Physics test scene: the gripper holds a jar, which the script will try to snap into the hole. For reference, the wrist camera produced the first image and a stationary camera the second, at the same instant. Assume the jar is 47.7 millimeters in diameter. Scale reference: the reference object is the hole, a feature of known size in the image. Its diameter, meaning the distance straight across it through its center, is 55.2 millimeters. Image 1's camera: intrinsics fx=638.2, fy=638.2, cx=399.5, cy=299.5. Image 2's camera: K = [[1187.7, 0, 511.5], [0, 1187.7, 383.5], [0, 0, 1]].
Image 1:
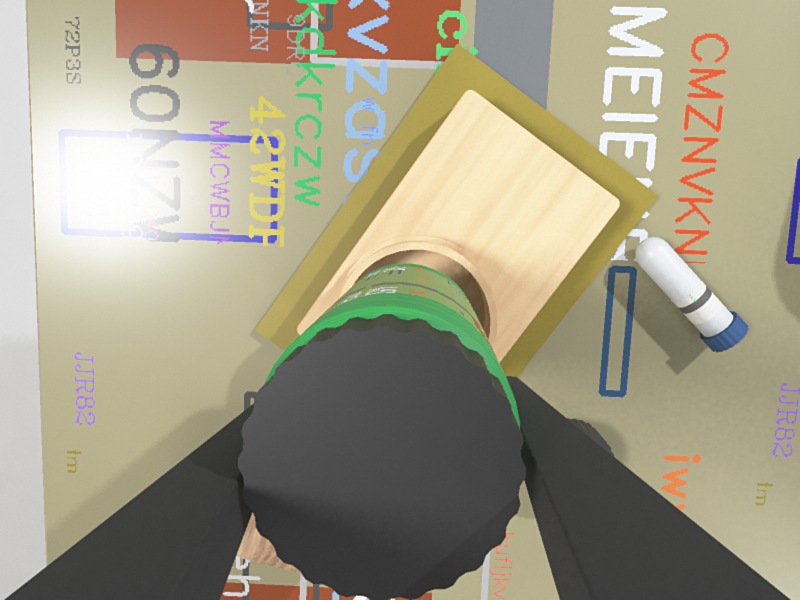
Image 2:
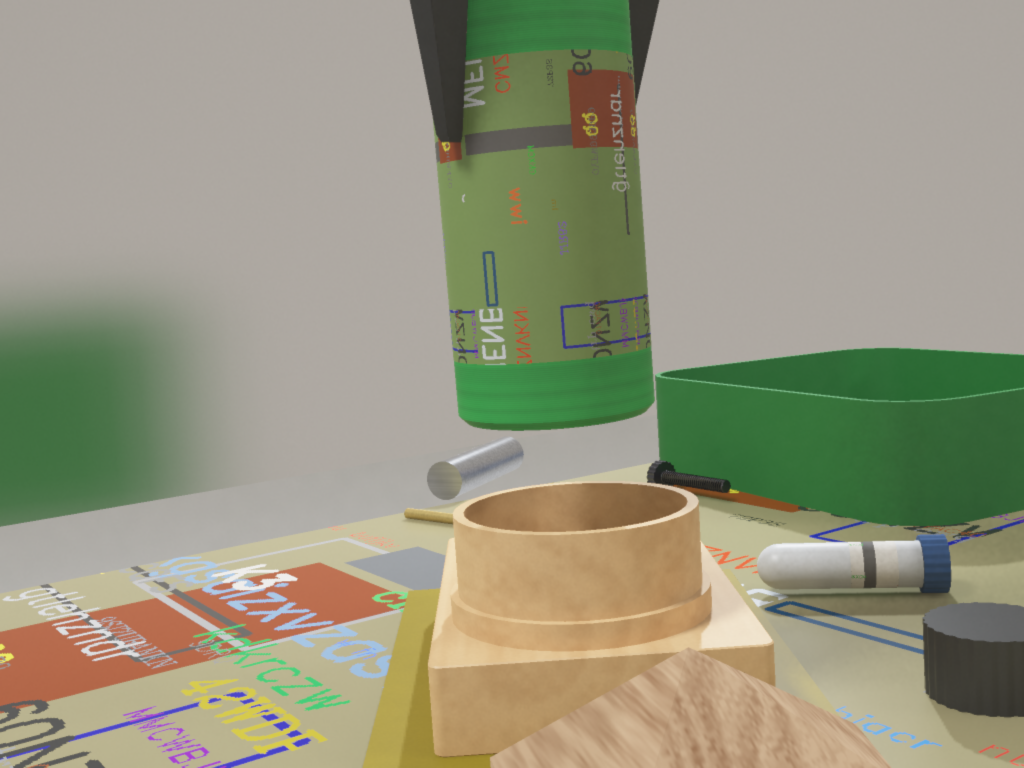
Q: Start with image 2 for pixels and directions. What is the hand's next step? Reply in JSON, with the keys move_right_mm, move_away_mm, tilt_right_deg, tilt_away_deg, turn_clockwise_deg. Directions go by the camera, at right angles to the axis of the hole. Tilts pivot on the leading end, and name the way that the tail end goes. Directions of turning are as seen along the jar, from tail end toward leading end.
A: {"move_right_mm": 3.0, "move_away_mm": 1.8, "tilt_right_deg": 1, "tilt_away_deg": 1, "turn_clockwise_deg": 0}
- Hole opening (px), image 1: (416, 323)
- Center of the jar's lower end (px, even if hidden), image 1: (405, 333)
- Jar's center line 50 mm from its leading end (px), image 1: (399, 369)
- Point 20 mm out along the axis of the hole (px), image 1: (416, 333)
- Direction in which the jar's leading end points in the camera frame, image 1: [0.04, -0.13, 0.99]
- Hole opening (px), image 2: (574, 505)
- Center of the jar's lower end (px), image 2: (556, 415)
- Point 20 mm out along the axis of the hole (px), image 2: (570, 425)
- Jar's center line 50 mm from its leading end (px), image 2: (541, 207)
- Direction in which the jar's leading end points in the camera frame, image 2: [0.08, 0.99, 0.12]
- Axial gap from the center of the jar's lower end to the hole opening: 22.9 mm
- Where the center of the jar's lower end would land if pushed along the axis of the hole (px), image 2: (562, 507)
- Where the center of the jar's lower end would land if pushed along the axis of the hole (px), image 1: (406, 322)
